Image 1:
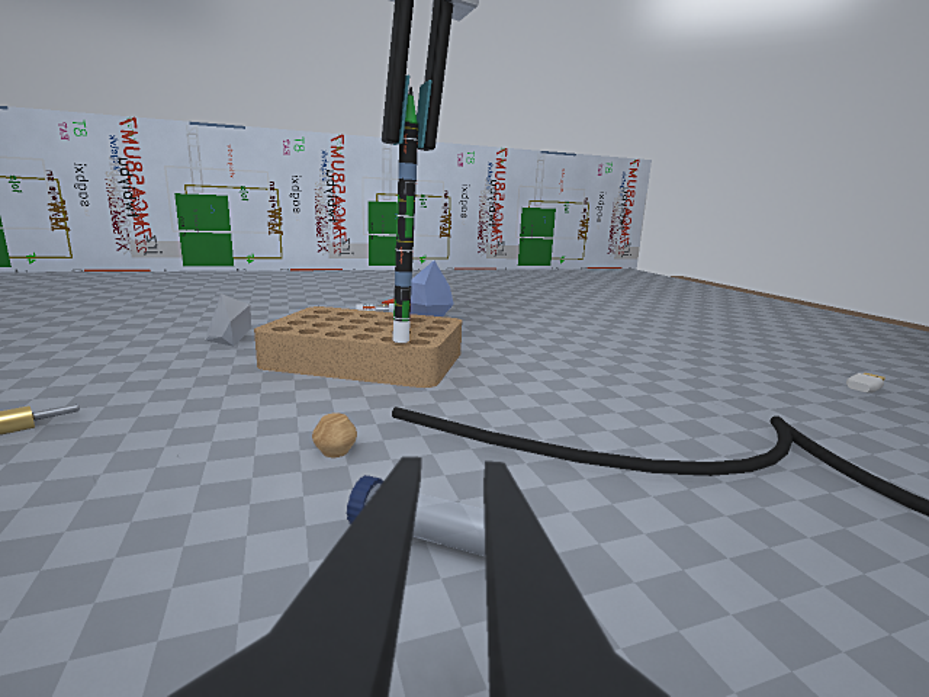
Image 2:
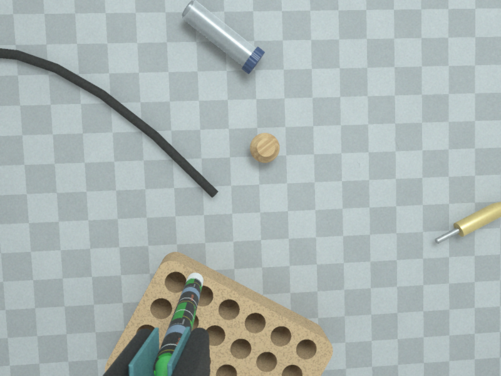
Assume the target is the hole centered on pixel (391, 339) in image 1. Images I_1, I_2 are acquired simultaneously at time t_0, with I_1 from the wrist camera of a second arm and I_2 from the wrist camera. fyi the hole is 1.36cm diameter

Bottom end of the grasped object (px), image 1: (400, 341)
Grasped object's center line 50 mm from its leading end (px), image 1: (404, 261)
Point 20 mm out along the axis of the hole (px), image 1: (391, 308)
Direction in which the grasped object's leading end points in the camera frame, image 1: [-0.08, 0.95, 0.31]
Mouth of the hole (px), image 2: (202, 296)
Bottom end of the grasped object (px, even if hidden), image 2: (195, 280)
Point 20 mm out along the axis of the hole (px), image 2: (201, 306)
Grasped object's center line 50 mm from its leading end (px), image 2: (188, 303)
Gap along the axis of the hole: 1.3 mm
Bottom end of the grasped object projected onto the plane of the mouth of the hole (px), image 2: (195, 279)
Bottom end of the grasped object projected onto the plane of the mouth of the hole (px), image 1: (400, 343)

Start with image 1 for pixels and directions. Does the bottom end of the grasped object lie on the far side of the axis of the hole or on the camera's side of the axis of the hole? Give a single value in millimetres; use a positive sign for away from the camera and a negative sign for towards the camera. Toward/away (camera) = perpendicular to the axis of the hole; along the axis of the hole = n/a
-9.6

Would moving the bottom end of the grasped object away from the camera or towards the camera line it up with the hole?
Away

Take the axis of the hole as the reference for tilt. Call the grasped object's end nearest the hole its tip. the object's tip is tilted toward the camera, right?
no

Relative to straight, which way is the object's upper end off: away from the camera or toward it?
Its upper end is off toward the camera.

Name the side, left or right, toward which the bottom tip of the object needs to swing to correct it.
right

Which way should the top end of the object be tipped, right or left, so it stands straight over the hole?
It should be tipped left.

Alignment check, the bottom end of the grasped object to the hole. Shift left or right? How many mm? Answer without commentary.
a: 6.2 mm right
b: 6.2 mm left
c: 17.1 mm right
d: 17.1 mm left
b

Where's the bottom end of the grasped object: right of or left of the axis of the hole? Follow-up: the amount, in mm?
Right, 6.2 mm
